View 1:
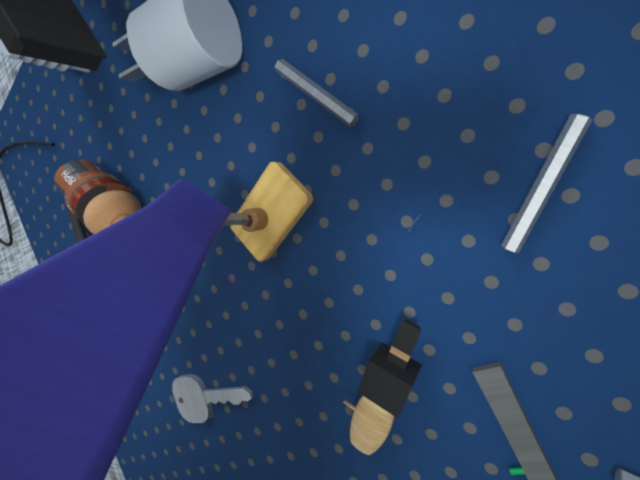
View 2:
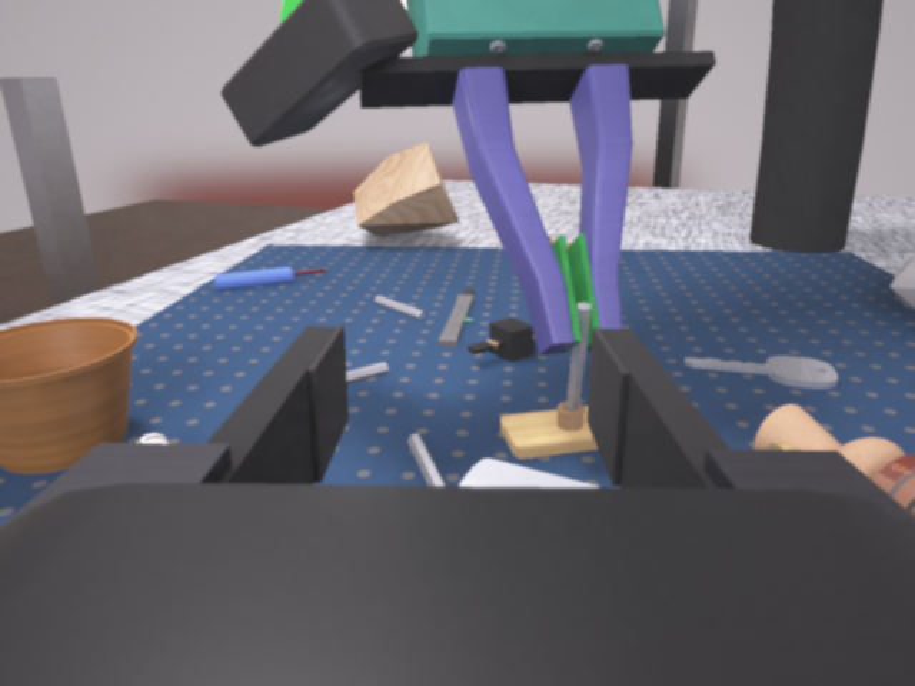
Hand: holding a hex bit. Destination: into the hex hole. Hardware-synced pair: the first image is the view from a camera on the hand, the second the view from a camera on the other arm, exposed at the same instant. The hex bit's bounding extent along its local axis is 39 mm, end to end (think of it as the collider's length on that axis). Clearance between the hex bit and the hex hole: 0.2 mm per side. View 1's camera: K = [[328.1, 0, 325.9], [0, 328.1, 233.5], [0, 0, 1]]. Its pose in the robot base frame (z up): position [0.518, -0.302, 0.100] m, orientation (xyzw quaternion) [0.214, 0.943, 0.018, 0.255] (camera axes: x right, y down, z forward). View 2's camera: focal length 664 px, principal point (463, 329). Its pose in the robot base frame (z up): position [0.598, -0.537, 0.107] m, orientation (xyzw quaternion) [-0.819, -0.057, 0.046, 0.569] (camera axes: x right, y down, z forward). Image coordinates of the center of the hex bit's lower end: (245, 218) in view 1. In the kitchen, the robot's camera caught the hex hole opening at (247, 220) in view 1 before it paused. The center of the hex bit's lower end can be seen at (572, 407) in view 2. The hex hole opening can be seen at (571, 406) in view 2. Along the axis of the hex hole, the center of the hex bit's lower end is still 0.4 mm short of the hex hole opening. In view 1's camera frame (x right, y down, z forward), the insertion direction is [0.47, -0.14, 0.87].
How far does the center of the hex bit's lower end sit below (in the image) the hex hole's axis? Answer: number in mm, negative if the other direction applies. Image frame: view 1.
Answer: -1
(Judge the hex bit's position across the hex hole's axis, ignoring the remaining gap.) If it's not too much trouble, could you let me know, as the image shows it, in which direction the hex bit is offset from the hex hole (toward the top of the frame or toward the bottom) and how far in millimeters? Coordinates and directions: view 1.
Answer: Toward the top of the frame, 1 mm
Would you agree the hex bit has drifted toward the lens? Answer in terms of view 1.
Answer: No
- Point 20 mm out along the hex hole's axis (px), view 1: (207, 226)
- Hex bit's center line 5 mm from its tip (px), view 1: (235, 219)
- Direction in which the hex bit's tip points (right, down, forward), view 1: [0.55, -0.05, 0.83]
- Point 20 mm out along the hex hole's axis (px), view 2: (573, 352)
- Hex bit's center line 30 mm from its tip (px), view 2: (581, 329)
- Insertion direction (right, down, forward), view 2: [0.01, 0.94, 0.35]
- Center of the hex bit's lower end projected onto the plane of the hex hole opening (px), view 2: (572, 408)
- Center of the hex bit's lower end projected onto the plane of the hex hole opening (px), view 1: (245, 218)
